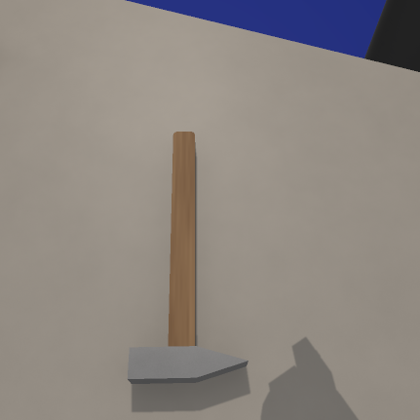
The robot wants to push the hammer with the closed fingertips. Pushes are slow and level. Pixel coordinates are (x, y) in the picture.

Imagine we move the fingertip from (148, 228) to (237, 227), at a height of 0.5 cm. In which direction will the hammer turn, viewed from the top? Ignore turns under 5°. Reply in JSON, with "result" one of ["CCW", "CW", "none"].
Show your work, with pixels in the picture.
In the picture, it goes mostly right.
The center of mass is at (178, 345).
The push's line passes above the center of mass.
Pushing right, above the center of mass, turns it clockwise.
Answer: {"result": "CW"}
